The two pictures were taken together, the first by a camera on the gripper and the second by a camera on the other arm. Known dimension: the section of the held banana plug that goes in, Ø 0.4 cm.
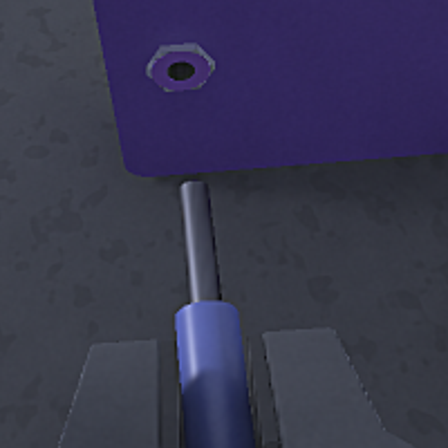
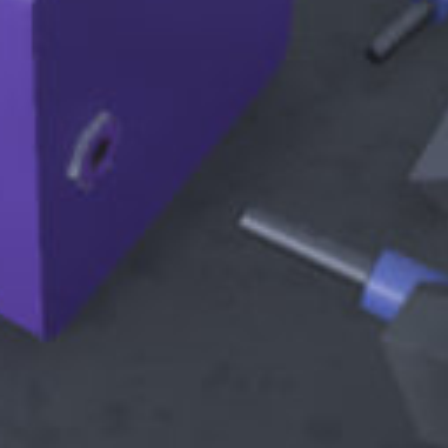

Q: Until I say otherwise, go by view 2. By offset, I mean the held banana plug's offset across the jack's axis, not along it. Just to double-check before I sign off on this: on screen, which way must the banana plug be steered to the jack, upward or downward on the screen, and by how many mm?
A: Downward, 0.8 mm
